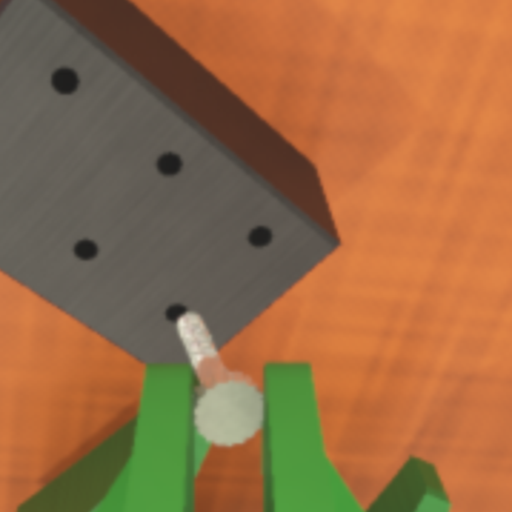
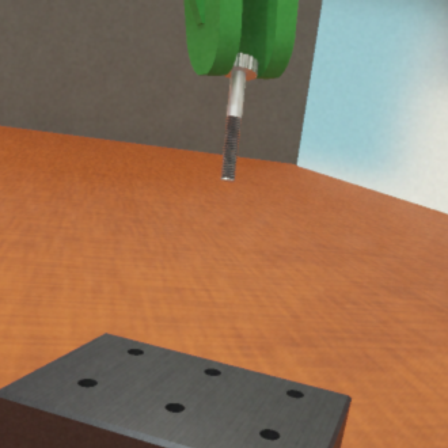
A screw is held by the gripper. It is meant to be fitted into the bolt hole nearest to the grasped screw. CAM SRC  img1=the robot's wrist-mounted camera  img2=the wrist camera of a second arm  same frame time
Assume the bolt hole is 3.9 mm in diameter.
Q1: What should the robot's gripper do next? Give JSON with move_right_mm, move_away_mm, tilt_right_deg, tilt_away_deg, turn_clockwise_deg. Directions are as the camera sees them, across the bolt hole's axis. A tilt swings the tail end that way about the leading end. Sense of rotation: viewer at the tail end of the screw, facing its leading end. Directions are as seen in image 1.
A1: {"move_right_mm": 0.1, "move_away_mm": 2.4, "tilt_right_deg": -7, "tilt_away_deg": 14, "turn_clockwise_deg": 0}
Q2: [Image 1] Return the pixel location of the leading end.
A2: (189, 324)
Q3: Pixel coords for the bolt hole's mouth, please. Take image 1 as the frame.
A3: (169, 164)
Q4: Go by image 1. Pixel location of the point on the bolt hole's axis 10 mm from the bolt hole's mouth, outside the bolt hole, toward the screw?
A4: (174, 201)
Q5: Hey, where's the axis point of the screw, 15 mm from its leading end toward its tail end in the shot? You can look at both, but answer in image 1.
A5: (215, 381)
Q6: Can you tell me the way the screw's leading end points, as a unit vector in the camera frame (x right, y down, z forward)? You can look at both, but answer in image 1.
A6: [-0.18, -0.50, 0.85]
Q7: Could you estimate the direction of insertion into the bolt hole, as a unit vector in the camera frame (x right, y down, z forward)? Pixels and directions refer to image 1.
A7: [-0.08, -0.71, 0.70]
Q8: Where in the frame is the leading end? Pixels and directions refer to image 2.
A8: (227, 180)
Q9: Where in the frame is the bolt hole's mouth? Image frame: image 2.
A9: (212, 372)
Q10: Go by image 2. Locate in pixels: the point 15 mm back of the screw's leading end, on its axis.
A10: (235, 100)
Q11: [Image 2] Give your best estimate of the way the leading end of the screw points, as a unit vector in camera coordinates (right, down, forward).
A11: [-0.11, 0.98, 0.14]
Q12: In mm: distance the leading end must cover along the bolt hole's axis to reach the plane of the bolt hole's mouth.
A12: 40 mm
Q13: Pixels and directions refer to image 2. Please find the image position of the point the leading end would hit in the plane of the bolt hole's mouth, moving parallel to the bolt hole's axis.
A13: (207, 367)
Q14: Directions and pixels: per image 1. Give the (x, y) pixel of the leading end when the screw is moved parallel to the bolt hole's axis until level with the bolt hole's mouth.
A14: (166, 149)
